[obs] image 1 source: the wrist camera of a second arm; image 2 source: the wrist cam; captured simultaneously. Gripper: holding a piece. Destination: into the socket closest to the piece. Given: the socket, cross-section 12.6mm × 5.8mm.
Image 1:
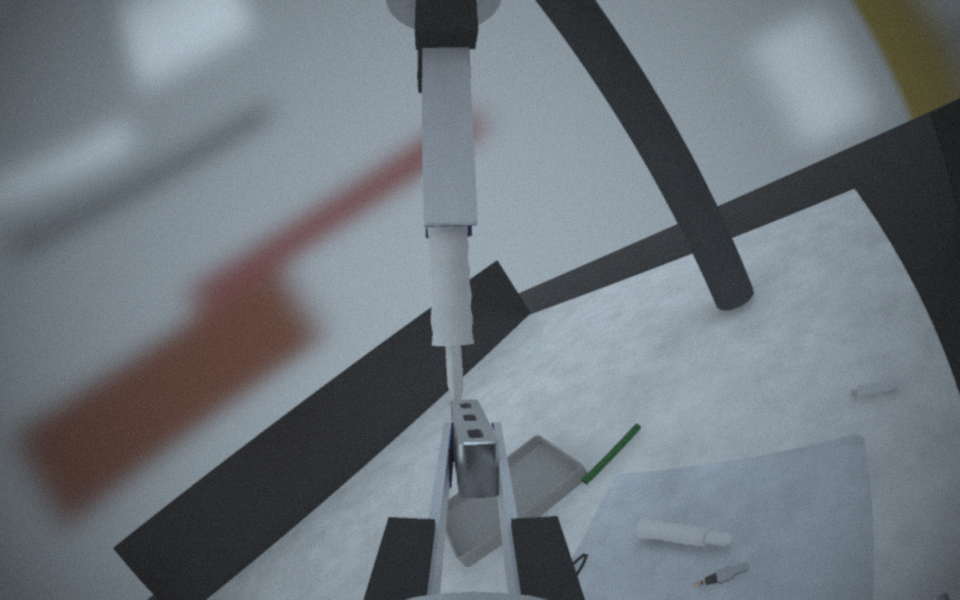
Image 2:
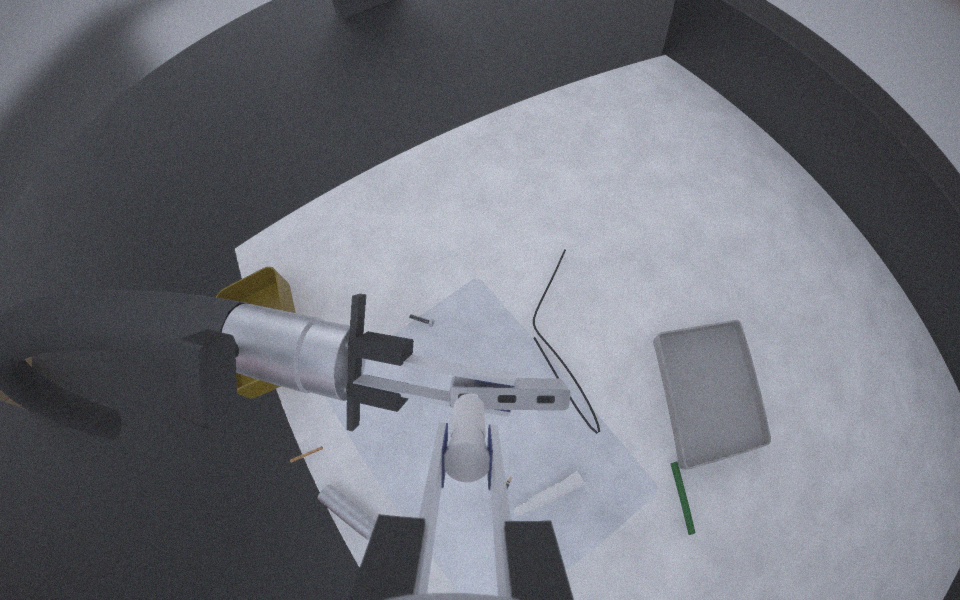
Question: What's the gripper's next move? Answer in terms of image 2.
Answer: Tilt the piece's tail end 2.1° farther from the camera, pivoting on its leading end. Turn it 8.9° clockwise, as seen from its tail end. Shift the piece 1.1 mm left and 7.0 mm farther from the camera. Then slide it straight in.
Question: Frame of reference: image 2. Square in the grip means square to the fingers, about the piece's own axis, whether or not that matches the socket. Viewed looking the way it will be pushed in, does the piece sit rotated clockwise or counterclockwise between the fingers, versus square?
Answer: counterclockwise
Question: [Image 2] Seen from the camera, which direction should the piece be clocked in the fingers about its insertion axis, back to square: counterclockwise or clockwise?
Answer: clockwise
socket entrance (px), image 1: [475, 433]
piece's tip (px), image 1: [456, 398]
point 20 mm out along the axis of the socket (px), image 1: [474, 383]
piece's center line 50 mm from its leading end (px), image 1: [449, 268]
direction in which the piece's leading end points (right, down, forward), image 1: [0.05, 1.00, -0.03]
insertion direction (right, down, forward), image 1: [0.02, 1.00, -0.04]
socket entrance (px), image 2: [467, 397]
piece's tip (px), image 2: [469, 395]
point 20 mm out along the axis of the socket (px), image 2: [467, 409]
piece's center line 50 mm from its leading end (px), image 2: [468, 428]
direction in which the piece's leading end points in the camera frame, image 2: [-0.01, -0.11, 0.99]
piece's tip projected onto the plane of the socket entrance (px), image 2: [469, 388]
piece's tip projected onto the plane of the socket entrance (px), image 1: [456, 433]
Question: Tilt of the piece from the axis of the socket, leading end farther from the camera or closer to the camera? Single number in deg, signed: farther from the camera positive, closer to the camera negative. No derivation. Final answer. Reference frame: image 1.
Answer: 0.3
